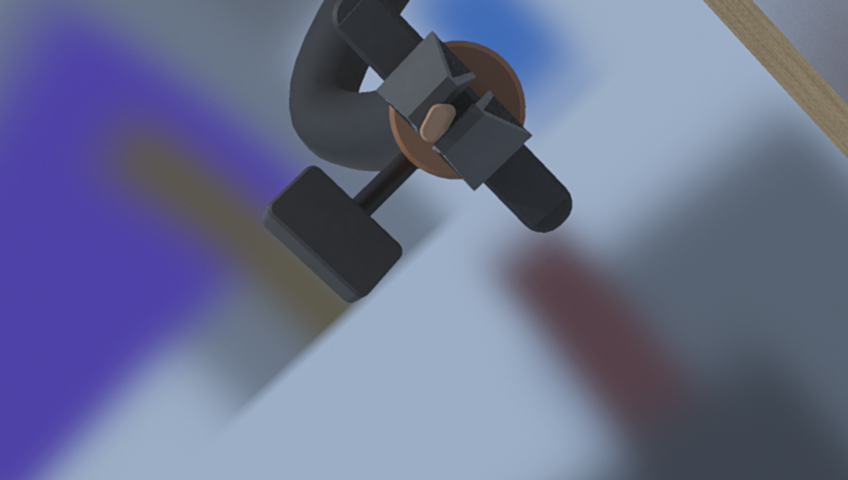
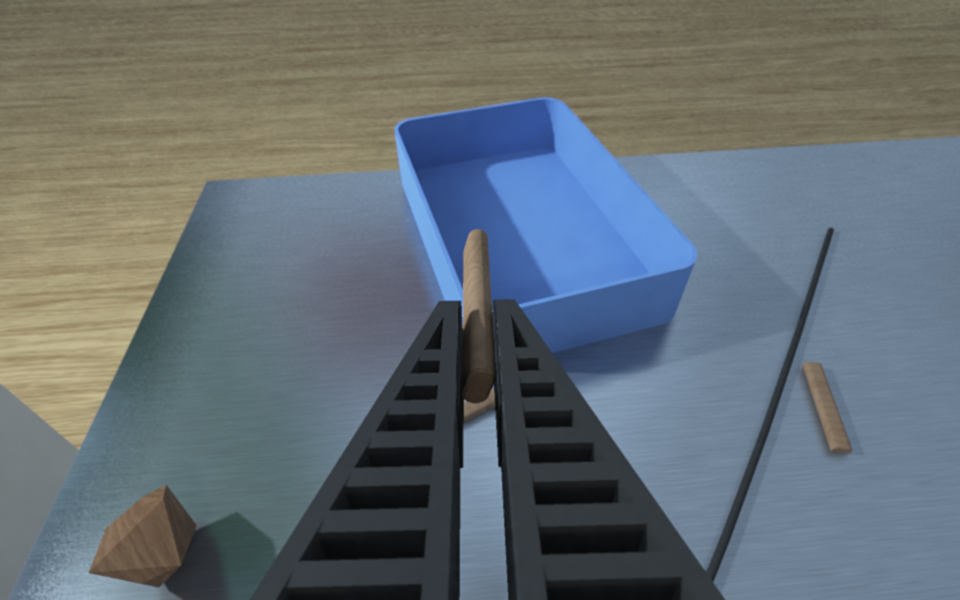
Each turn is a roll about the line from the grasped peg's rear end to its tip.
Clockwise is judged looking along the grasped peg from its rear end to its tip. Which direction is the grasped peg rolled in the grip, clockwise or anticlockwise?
Clockwise

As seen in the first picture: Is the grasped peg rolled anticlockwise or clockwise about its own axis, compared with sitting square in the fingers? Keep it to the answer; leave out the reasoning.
Anticlockwise

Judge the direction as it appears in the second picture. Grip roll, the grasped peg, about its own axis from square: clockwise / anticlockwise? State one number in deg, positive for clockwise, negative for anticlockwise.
17

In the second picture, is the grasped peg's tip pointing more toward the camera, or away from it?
Away

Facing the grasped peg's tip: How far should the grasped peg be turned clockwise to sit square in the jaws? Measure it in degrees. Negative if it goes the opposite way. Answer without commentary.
17
